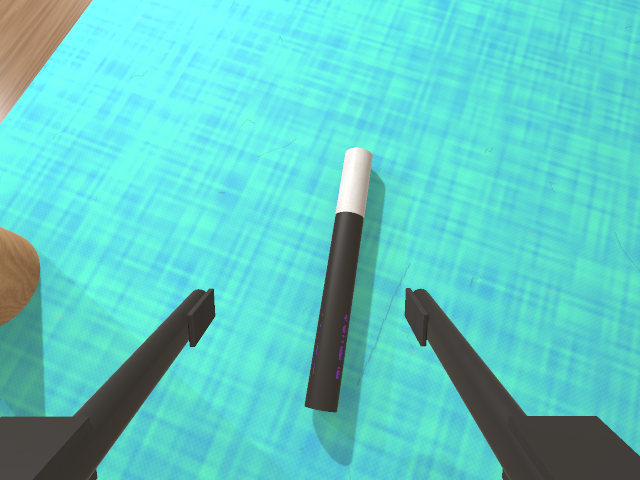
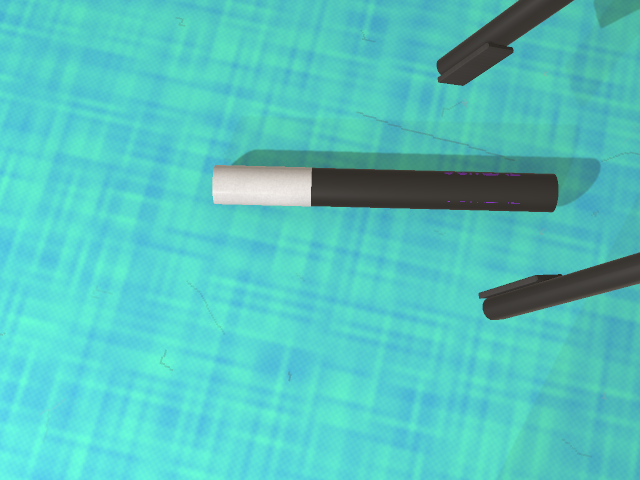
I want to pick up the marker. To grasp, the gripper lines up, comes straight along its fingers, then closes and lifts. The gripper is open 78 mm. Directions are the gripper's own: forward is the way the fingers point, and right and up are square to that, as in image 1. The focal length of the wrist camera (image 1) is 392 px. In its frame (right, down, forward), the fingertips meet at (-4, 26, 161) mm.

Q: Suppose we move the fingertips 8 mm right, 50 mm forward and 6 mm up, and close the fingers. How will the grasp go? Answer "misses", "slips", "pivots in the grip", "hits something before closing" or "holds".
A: holds
